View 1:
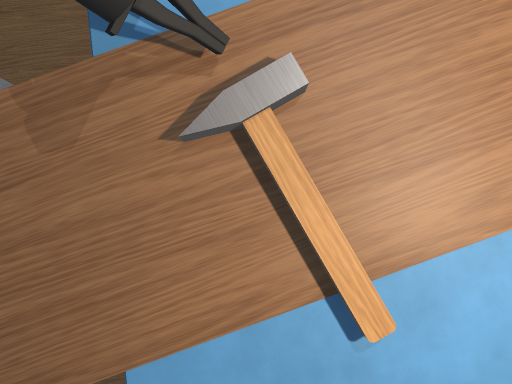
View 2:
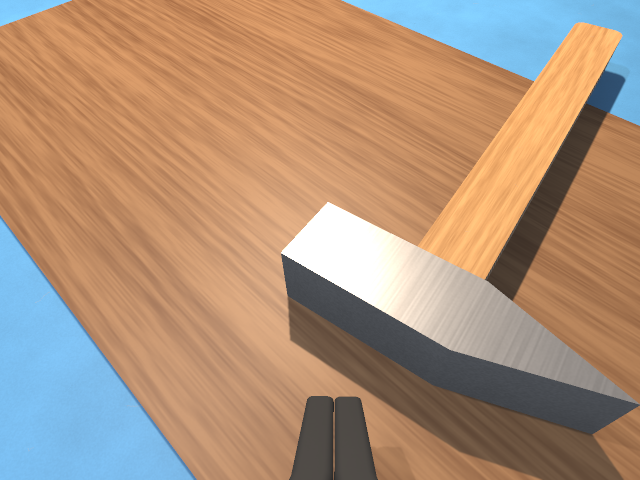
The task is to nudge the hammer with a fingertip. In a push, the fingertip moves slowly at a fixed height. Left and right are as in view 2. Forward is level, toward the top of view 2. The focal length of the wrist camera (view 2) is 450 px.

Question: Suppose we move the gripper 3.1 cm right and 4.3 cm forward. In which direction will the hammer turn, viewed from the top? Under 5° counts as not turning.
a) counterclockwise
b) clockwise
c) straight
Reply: c
